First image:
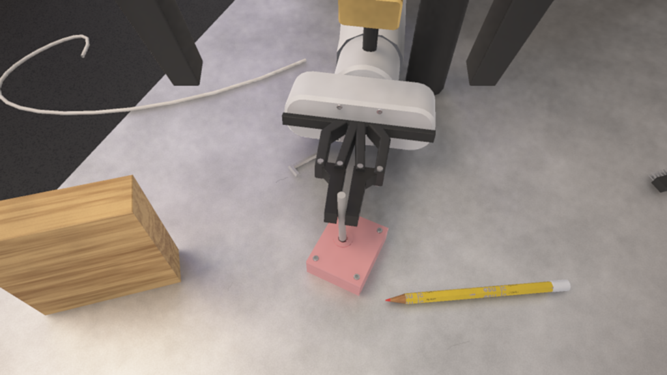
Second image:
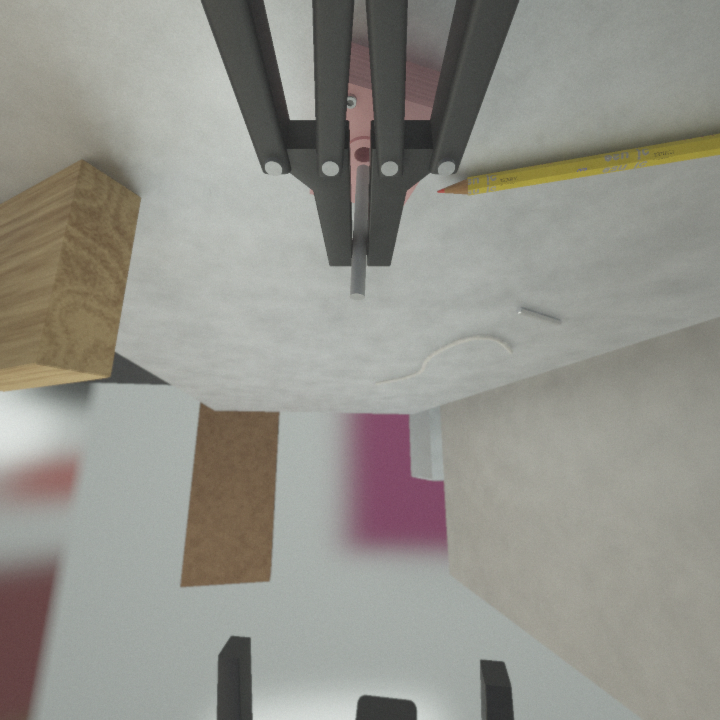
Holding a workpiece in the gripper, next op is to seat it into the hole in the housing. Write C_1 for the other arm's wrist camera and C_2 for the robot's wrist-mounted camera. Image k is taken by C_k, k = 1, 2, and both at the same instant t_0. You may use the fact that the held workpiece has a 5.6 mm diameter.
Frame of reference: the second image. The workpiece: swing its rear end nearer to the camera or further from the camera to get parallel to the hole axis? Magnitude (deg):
1 deg further
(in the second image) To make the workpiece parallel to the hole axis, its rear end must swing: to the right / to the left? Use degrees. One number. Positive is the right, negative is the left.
3
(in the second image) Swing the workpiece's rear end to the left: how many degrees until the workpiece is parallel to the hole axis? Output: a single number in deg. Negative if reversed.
-3
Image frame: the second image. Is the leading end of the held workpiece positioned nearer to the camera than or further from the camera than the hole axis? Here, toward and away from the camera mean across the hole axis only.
further
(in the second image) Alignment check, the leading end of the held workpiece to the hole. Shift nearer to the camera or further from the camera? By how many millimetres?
3 mm nearer
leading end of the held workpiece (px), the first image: [342, 238]
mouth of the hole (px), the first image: [343, 238]
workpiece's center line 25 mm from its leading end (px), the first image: [342, 220]
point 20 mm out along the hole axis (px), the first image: [343, 224]
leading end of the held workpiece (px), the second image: [363, 169]
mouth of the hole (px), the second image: [364, 155]
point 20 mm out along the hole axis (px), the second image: [364, 198]
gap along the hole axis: 5 mm
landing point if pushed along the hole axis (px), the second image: [363, 160]
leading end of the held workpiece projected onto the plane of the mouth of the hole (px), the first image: [342, 240]
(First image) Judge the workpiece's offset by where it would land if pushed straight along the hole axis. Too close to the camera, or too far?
Too close.
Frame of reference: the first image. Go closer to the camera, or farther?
Farther.
